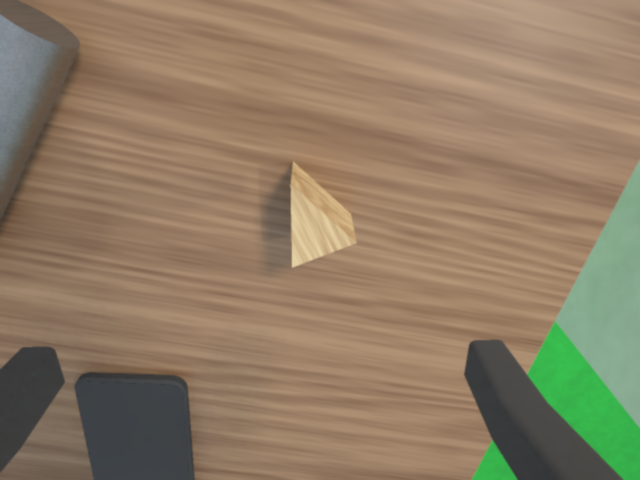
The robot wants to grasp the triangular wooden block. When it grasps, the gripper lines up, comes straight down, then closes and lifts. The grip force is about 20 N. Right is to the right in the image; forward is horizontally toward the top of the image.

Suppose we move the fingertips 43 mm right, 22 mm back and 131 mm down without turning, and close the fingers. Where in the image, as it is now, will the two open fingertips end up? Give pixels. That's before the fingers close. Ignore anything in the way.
(281, 222) and (468, 220)

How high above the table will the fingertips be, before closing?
24 mm

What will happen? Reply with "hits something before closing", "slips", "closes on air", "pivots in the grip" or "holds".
holds

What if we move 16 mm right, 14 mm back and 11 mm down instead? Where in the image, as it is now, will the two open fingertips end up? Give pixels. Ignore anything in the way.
(153, 378) and (507, 372)

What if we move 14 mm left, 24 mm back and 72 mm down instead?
(125, 290) and (367, 287)

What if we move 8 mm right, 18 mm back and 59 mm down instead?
(171, 294) and (431, 291)
